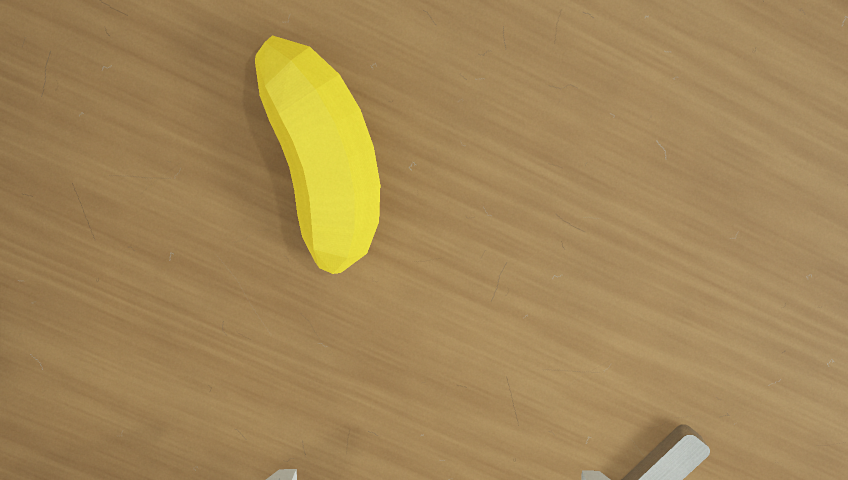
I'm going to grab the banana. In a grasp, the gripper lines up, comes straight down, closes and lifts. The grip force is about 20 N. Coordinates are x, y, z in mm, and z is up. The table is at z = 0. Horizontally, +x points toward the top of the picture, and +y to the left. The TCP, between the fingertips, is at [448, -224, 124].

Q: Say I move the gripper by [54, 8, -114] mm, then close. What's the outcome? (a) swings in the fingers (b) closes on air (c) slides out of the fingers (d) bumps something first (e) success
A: d
